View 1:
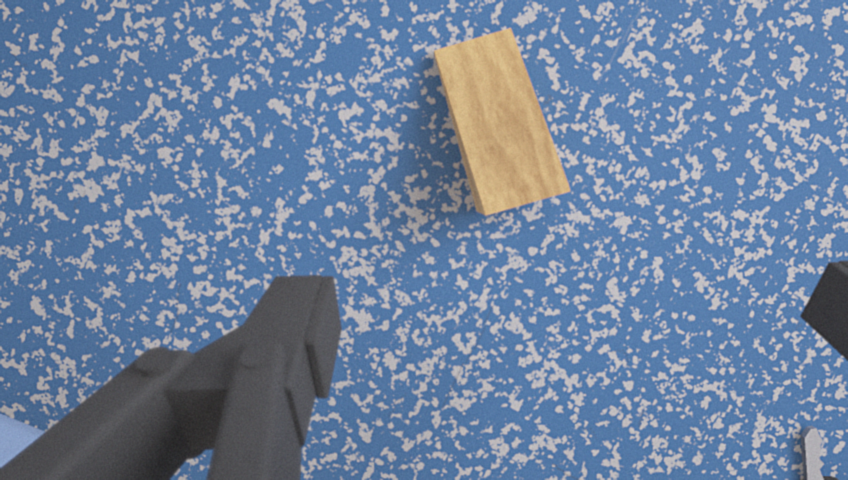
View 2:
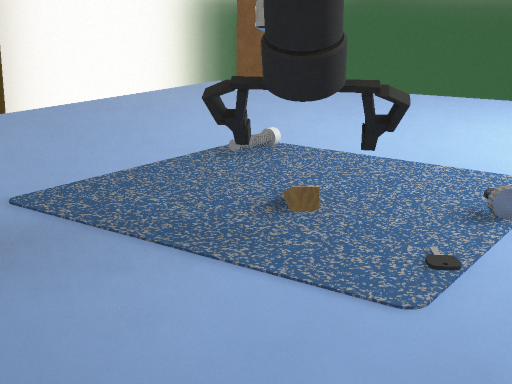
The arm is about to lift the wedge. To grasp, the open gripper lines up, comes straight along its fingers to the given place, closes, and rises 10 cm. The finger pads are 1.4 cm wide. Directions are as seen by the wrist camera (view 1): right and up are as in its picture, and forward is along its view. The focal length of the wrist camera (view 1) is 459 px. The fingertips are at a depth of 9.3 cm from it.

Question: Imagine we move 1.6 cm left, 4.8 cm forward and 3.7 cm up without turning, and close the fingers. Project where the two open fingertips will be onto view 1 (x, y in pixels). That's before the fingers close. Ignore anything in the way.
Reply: (316, 160) and (627, 152)

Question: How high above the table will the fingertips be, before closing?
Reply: 1.4 cm

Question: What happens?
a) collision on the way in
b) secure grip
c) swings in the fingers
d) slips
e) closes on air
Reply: b

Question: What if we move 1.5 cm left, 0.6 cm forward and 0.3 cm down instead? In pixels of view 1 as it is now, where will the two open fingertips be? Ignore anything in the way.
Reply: (274, 314) and (718, 302)

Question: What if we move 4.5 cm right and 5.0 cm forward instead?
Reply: (512, 280) and (821, 272)
